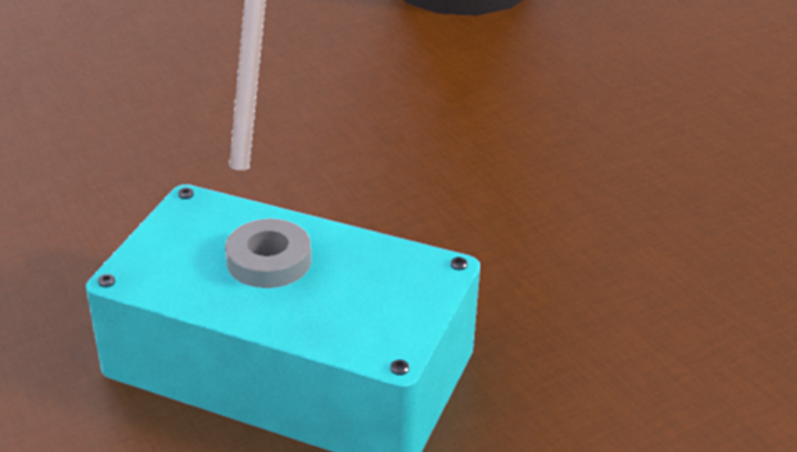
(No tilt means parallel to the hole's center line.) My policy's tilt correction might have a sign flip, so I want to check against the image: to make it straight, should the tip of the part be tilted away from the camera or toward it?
The tip should be tilted away from the camera.

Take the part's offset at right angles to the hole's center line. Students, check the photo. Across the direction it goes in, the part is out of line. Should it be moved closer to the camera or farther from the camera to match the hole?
Closer

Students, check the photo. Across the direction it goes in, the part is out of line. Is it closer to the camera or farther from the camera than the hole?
Farther

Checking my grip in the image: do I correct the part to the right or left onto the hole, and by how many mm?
Right, 6 mm

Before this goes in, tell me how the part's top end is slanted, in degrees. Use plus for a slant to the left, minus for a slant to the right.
-9°

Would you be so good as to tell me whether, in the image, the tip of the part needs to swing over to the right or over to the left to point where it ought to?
It needs to swing 9° over to the right.

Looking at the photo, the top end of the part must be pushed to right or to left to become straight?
left
